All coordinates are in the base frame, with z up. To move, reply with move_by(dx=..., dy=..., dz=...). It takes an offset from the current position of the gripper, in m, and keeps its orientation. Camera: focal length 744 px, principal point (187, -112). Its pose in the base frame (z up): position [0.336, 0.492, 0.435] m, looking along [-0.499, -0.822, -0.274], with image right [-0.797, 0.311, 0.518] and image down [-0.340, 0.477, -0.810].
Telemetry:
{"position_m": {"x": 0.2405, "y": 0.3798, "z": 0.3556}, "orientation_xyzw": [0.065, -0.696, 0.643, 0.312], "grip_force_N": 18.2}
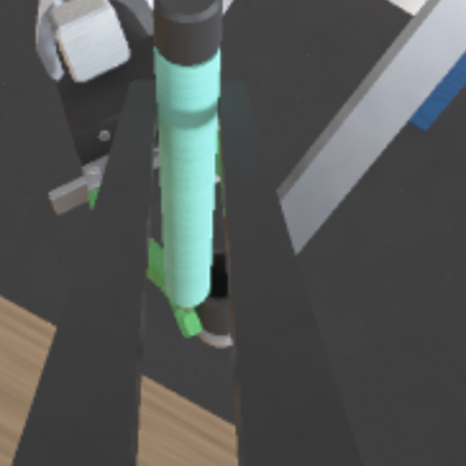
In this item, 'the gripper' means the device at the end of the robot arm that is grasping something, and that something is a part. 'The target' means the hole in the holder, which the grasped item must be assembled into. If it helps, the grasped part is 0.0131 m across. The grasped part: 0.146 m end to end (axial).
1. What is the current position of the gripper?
{"x": 0.2405, "y": 0.3798, "z": 0.3556}
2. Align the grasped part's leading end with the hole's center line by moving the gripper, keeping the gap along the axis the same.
move_by(dx=-0.0086, dy=-0.0071, dz=0.0096)
